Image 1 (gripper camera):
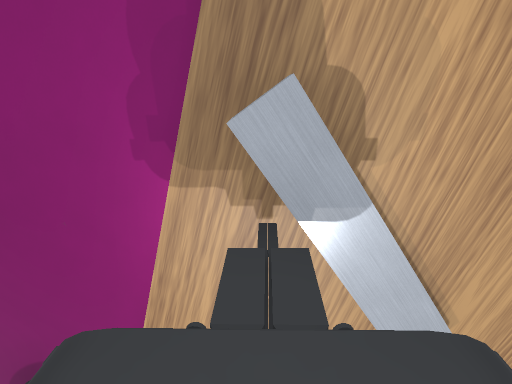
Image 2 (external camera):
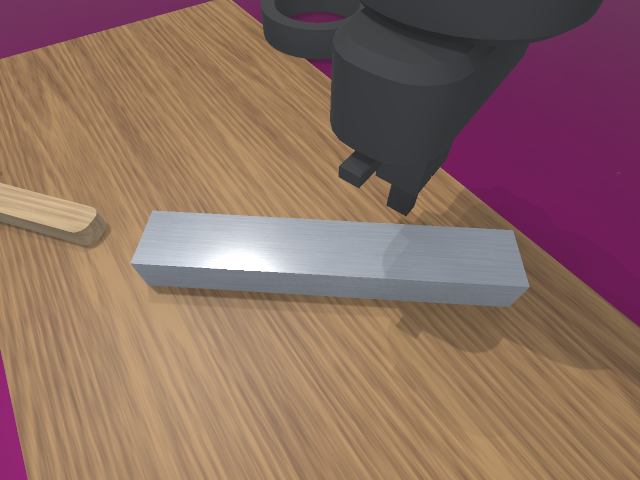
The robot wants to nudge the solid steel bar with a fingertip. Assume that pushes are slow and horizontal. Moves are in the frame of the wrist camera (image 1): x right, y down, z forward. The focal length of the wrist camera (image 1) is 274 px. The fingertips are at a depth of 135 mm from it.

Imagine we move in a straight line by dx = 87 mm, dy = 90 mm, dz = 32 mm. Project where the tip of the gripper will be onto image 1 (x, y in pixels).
[407, 373]

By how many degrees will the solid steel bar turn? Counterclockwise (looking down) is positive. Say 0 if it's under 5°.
0
